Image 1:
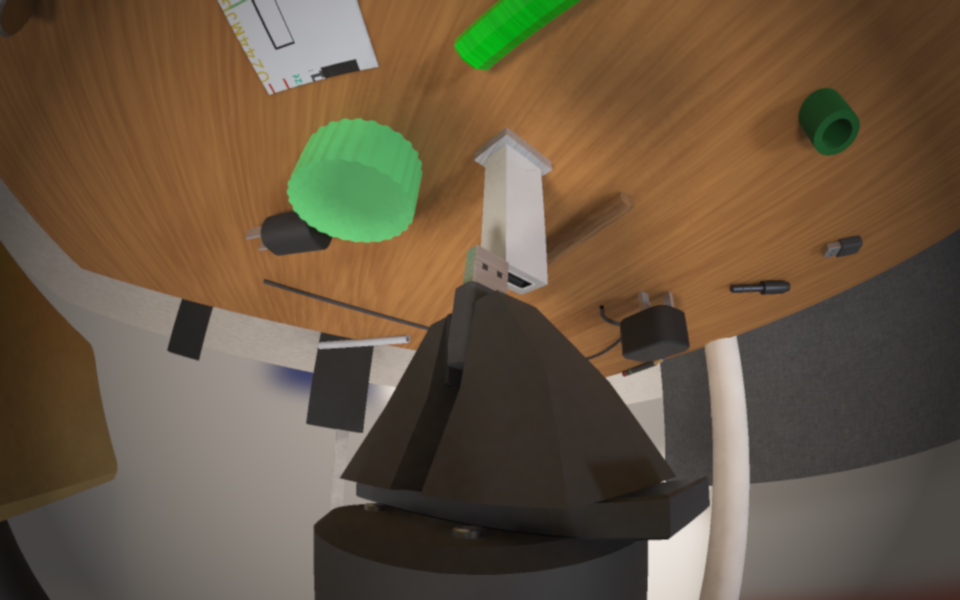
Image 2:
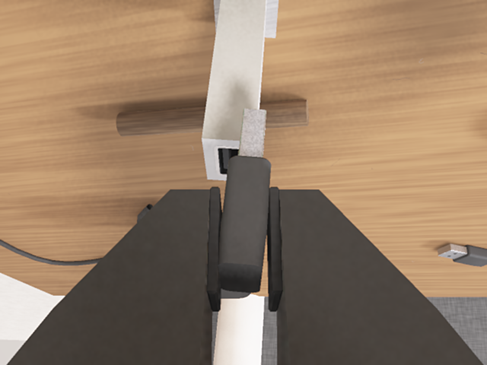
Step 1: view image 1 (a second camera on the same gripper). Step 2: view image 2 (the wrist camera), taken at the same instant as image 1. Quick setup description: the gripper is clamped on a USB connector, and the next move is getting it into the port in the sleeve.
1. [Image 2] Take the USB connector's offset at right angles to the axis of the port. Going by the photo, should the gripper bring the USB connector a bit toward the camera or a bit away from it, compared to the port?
A bit away from the camera, 16 mm.

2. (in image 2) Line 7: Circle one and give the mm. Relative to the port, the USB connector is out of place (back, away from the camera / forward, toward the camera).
Forward, toward the camera, 16 mm

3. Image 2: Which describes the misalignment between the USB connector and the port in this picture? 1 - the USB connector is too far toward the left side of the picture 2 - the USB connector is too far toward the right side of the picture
2

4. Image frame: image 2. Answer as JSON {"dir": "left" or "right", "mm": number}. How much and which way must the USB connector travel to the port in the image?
{"dir": "left", "mm": 5}

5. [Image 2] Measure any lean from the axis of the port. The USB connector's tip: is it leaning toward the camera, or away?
away

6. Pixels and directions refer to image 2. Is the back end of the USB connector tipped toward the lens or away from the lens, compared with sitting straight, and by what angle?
Toward the lens, 3°

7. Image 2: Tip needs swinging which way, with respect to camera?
Toward the camera.
